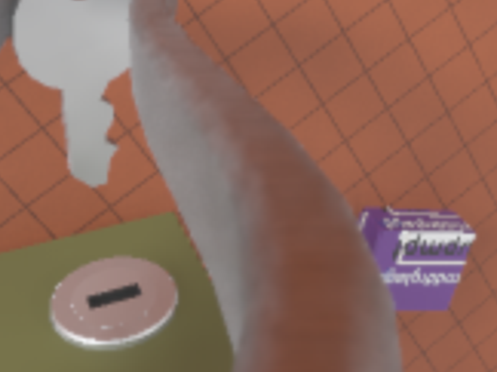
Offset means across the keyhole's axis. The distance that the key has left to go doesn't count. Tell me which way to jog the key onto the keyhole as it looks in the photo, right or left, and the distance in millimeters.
Right, 1.4 millimeters

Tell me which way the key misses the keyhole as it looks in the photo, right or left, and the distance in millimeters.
Left, 1.4 millimeters

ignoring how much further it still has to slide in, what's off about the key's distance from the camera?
it's too far

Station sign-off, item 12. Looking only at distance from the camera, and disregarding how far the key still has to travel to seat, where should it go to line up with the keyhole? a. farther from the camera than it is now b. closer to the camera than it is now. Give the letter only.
b

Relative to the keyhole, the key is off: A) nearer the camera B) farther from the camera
B

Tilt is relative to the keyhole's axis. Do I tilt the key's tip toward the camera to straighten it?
Yes.

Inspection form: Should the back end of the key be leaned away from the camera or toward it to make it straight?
The back end should be leaned 2° away from the camera.

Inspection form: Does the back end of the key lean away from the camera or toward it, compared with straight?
The back end leans 2° toward the camera.

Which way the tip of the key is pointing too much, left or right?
It points too much to the right.
